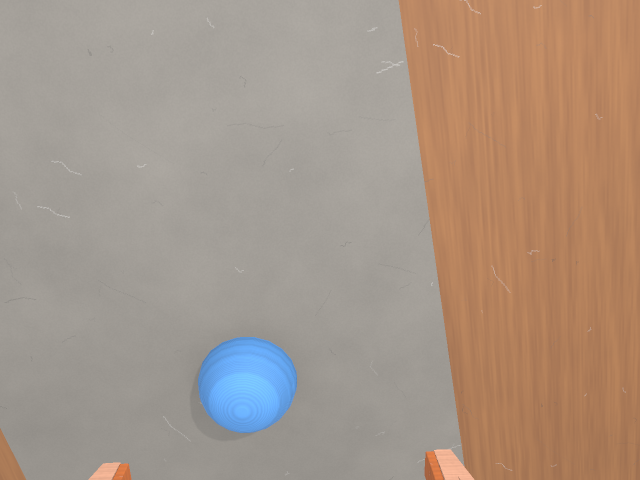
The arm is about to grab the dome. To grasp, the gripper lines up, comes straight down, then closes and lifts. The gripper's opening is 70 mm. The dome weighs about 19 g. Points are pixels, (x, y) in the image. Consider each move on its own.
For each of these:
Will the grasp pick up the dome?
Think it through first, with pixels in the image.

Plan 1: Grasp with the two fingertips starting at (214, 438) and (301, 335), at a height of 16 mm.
Way in: clear.
The fingers overlap it by 8 mm from their tips.
They meet a corner or a slope.
That's too steep for friction to hold.
Answer: No.

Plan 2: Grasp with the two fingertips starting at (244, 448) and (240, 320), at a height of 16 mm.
Way in: clear.
The fingers overlap it by 9 mm from their tips.
They meet a corner or a slope.
That's too steep for friction to hold.
Answer: No.
